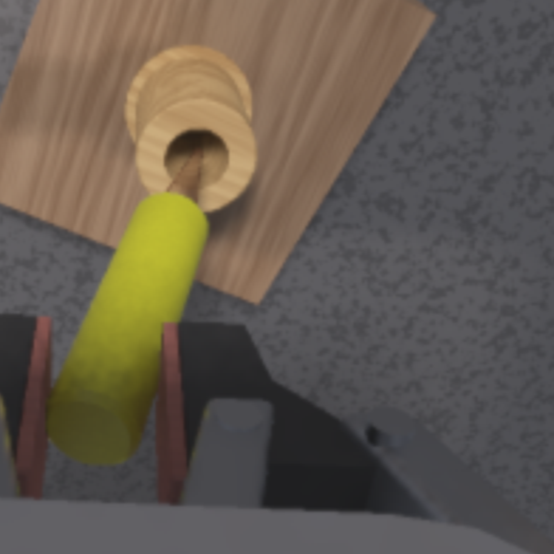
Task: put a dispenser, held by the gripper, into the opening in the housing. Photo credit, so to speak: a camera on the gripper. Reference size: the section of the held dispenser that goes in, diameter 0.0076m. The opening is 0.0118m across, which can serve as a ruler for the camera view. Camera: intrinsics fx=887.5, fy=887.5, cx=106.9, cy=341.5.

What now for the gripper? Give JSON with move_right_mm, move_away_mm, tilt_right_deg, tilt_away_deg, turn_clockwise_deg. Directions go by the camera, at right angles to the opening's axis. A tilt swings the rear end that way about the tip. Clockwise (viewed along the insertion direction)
{"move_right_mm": -0.7, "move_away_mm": 2.2, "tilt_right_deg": 14, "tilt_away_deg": -2, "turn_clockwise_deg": 0}
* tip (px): (199, 152)
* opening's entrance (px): (196, 159)
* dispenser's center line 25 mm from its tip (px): (171, 223)
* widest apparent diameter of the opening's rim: 66 px
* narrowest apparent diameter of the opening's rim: 61 px
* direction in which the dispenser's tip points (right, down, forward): [0.25, -0.60, 0.76]
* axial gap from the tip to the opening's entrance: 0.23 cm
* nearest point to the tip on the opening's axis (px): (197, 164)
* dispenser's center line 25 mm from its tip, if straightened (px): (209, 213)
